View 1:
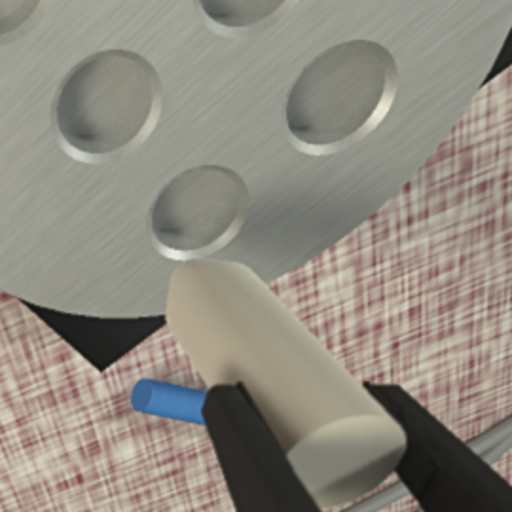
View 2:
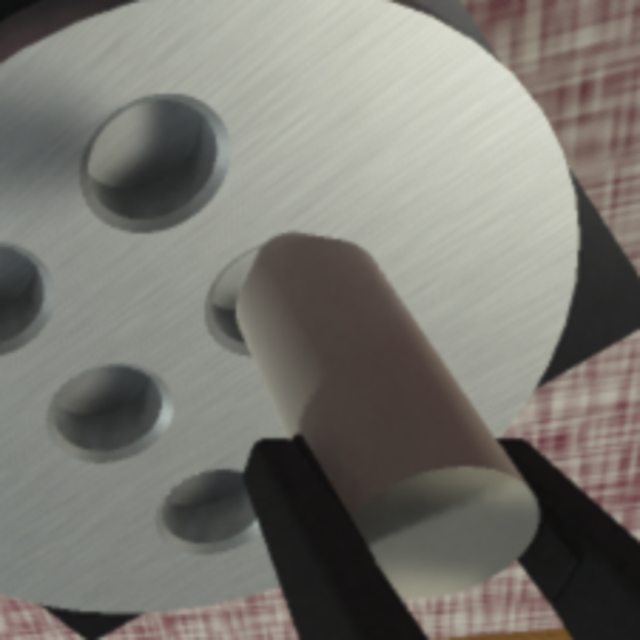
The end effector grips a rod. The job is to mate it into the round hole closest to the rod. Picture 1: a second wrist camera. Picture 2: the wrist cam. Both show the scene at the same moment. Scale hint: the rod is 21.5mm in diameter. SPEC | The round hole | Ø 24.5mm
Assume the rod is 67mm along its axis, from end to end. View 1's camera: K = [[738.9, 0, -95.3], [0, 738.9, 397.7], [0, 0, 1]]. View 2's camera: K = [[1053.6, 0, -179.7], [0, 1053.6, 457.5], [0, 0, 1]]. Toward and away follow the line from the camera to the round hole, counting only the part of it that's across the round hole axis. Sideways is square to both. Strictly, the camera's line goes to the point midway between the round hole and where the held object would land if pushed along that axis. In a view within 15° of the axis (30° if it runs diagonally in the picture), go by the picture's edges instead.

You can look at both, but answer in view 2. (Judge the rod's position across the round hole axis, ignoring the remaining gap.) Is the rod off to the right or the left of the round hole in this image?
The right

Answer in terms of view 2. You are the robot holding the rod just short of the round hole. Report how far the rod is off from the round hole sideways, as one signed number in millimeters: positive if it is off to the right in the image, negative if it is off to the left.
+11 mm

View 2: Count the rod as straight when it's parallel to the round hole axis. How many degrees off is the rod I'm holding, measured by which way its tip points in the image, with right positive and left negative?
2°

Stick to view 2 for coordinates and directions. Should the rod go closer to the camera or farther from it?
Closer

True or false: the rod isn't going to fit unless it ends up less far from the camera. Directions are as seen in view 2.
True

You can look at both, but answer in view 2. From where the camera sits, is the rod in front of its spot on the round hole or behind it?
behind
